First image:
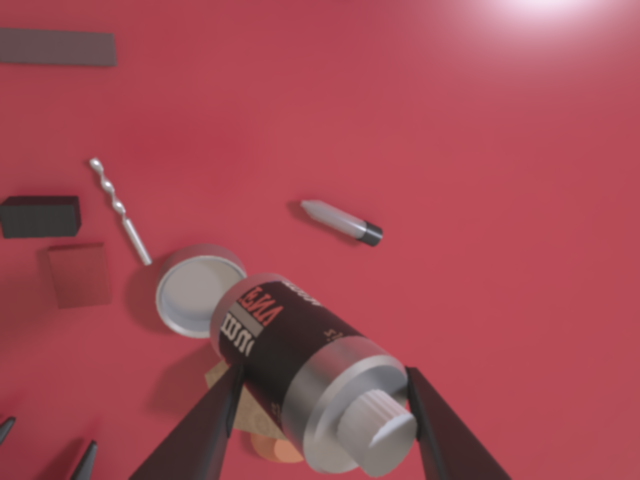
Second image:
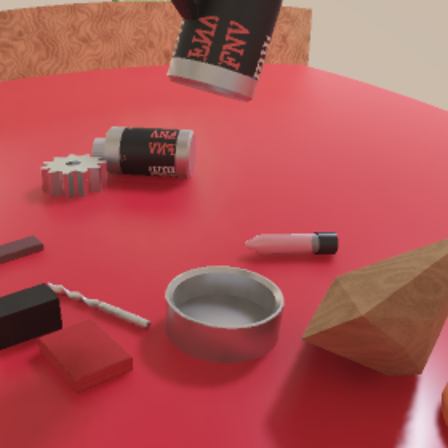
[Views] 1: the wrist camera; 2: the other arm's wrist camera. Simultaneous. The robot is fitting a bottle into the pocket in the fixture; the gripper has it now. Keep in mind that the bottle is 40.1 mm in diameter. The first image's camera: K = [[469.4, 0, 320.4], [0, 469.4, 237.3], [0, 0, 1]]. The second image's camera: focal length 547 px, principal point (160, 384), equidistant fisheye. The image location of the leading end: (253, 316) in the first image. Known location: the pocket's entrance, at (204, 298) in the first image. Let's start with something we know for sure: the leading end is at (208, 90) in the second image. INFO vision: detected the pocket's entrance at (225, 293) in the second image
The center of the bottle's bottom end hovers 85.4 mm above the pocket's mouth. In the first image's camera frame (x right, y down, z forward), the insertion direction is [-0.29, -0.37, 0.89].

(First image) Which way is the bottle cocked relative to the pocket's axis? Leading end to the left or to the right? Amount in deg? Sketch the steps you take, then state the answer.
Leading end at (253, 316)
50 mm back along its center line: (325, 384)
If it were straight, that would be at (279, 399)
The difference has a component of 49.7 px to the right
At about 3.13 px/mm, that's 49.7 / 3.13 = 15.9 mm
Its back end leans asin(15.9 / 50) = 19° that way, so its leading end points to the left
=> Left, 19°

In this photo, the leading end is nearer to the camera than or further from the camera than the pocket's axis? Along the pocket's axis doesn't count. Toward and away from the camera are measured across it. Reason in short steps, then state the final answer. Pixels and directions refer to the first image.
The first image: leading end at (253, 316), pocket at (204, 298)
The second image: leading end at (208, 90), pocket at (225, 293)
Let g be the gap along the axis, d the offset away from the first image's camera, and s the offset to the right in the first image
s ≈ 20.7 mm
In the first image it looks 10.4 mm out along the axis: 0.48 g + 0.87 d - 0.07 s = 10.4
In the second image it looks 92.5 mm out along the axis: 0.86 g - 0.33 d + 0.39 s = 92.5
Solving: g = 85.3 mm, d = -33.5 mm
=> Nearer

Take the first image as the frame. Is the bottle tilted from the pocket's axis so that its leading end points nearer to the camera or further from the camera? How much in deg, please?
Nearer, 2°
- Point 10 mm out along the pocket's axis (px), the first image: (206, 307)
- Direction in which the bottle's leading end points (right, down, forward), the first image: [-0.58, -0.31, 0.75]
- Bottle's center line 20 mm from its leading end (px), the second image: (220, 50)
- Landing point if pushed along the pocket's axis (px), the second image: (202, 255)
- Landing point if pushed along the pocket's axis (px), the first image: (229, 239)

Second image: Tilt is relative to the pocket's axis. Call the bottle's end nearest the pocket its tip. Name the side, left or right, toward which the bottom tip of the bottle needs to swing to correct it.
right
